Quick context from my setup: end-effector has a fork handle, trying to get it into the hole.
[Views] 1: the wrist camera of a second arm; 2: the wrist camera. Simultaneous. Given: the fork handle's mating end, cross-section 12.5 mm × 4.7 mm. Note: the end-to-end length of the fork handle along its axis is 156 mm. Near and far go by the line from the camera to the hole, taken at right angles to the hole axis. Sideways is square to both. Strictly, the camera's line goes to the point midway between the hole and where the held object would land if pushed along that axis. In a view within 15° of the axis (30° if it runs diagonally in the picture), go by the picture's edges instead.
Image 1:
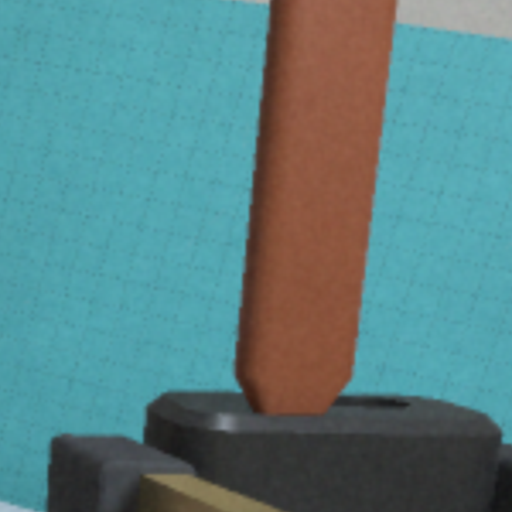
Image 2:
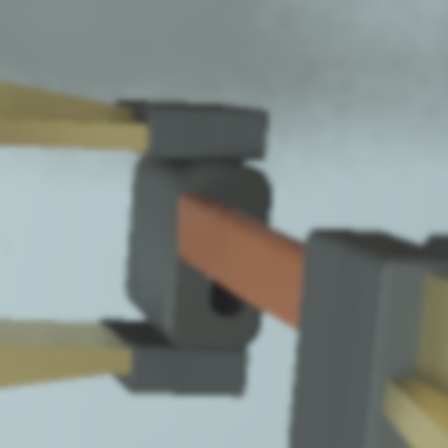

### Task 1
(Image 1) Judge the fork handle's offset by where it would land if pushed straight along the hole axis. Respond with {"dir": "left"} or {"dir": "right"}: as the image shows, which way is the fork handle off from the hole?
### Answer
{"dir": "left"}
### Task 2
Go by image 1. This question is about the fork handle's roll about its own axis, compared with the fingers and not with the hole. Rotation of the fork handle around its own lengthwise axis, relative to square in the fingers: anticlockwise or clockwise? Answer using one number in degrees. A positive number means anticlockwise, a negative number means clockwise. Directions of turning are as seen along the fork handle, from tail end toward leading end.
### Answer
+6.1
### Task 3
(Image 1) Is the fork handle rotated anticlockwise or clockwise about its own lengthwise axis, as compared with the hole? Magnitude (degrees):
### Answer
6.1° anticlockwise
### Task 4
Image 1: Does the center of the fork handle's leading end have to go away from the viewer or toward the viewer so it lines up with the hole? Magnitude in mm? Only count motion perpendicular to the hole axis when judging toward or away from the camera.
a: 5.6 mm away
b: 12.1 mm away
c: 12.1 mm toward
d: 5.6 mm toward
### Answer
b
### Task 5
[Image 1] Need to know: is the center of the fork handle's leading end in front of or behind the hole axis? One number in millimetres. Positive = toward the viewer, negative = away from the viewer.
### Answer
+12.1
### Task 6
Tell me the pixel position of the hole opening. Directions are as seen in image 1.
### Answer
(341, 401)
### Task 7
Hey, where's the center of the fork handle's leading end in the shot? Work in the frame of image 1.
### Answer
(288, 412)
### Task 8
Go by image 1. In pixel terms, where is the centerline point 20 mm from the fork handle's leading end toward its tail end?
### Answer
(309, 220)
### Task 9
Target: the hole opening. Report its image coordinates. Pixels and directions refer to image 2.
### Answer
(230, 278)
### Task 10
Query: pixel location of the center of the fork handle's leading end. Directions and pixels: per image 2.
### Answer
(185, 224)
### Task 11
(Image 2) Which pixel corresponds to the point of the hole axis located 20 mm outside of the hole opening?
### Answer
(263, 299)
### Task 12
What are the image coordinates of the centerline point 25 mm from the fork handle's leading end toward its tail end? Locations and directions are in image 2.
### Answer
(223, 245)
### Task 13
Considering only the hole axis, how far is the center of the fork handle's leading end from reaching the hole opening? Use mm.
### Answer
0.1 mm
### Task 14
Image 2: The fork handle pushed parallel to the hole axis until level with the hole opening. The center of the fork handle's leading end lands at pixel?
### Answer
(185, 224)
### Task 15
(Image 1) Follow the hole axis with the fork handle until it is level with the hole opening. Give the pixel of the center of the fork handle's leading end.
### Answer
(288, 414)
